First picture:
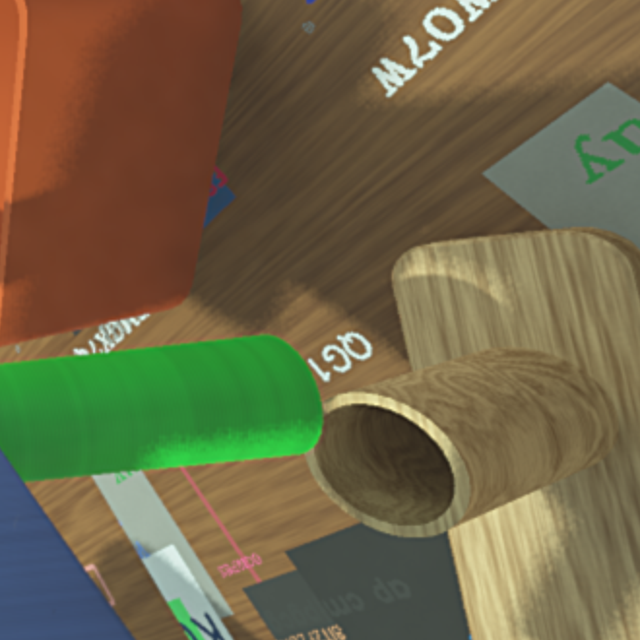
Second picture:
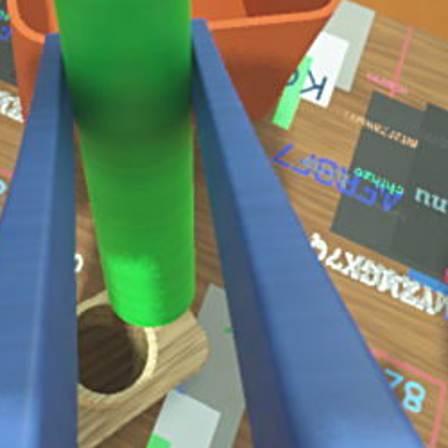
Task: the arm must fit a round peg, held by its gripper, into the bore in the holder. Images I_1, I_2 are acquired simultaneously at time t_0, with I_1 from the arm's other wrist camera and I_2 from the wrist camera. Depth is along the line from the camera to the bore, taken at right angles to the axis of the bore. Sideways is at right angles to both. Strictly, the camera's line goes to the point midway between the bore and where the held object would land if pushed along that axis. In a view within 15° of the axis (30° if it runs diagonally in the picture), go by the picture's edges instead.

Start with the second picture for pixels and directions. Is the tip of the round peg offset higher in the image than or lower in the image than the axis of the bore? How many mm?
Higher, 12.0 mm
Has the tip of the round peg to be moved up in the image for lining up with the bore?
No
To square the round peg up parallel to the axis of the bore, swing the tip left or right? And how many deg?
Left, 9 degrees
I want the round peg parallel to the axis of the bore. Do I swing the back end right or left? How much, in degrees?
Right, 9 degrees
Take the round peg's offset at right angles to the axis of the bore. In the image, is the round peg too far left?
No
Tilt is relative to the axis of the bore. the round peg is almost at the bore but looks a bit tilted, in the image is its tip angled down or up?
its tip is angled down.
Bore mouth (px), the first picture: (378, 463)
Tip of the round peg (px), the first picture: (277, 393)
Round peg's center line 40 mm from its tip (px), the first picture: (44, 418)
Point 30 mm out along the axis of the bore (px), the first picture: (256, 508)
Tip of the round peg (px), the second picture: (150, 286)
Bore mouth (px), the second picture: (106, 347)
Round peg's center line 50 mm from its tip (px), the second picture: (135, 139)
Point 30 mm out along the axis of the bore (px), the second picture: (116, 330)
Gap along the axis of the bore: 13.3 mm
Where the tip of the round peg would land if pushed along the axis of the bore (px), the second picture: (144, 297)
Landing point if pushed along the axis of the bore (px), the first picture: (328, 378)
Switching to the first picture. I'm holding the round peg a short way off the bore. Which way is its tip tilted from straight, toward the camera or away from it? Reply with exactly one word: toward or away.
toward
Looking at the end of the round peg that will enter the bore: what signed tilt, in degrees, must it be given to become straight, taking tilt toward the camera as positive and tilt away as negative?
-19°
